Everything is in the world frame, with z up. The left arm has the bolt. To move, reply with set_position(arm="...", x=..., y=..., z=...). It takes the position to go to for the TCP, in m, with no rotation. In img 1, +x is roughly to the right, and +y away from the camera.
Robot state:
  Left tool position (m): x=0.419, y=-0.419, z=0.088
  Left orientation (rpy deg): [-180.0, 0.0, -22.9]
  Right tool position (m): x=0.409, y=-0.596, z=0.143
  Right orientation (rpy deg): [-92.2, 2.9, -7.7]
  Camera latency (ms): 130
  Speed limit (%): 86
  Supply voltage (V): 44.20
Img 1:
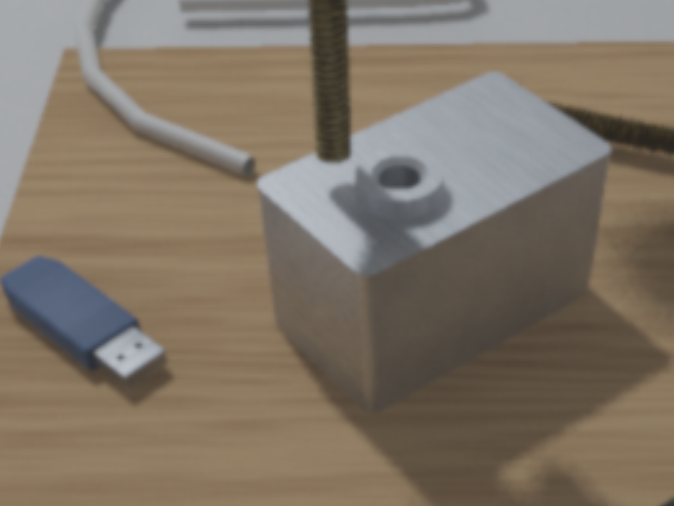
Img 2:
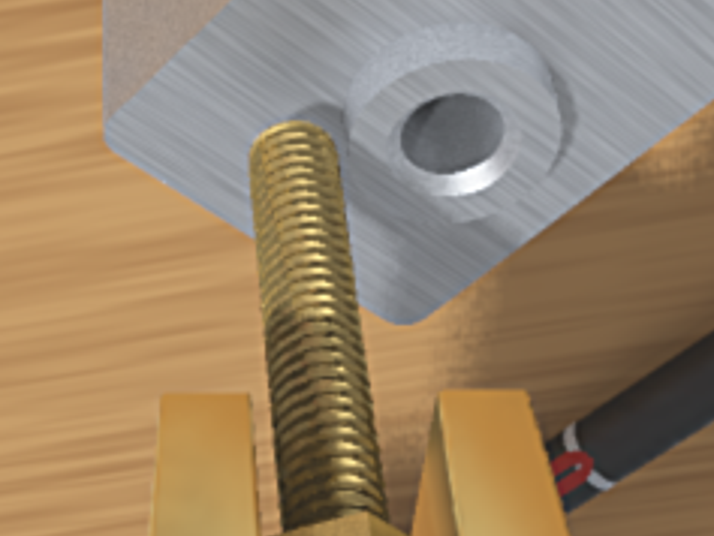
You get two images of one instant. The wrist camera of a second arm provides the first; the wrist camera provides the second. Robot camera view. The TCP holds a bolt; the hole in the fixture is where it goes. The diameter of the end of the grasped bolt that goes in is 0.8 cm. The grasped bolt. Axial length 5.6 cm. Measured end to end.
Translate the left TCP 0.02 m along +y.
set_position(arm="left", x=0.419, y=-0.399, z=0.088)
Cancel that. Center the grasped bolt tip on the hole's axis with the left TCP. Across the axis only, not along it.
set_position(arm="left", x=0.432, y=-0.425, z=0.088)
